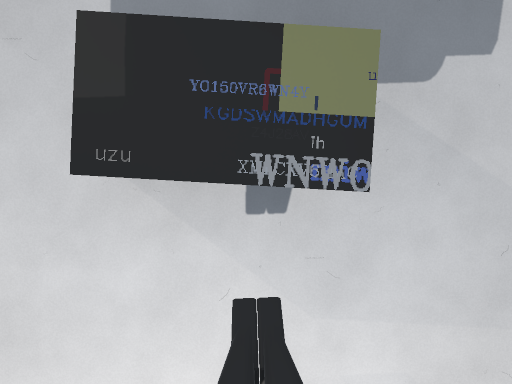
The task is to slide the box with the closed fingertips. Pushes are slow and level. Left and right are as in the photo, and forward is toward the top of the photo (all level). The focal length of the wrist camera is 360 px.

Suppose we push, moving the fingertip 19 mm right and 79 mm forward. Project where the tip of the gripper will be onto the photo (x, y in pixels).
[309, 86]

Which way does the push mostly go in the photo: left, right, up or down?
up

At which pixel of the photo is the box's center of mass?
[229, 115]

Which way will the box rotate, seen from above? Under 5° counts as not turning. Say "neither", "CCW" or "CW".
CCW

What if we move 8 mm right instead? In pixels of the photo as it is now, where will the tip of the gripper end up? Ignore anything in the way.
[278, 309]

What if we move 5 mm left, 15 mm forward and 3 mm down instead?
[242, 266]
